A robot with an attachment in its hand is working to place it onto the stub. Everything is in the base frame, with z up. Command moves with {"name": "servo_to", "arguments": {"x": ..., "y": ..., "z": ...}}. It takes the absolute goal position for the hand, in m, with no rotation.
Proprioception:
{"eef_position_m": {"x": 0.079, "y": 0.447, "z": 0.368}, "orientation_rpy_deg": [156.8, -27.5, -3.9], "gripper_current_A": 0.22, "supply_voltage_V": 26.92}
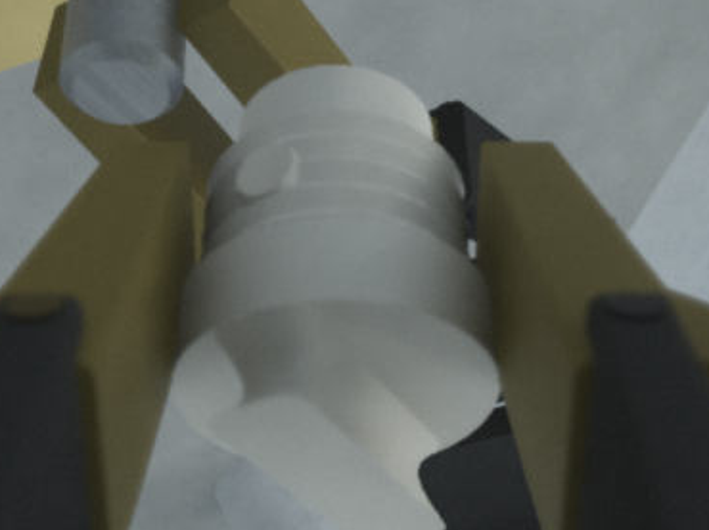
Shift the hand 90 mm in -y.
{"name": "servo_to", "arguments": {"x": 0.079, "y": 0.357, "z": 0.368}}

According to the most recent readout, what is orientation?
[156.8, -27.5, -3.9]
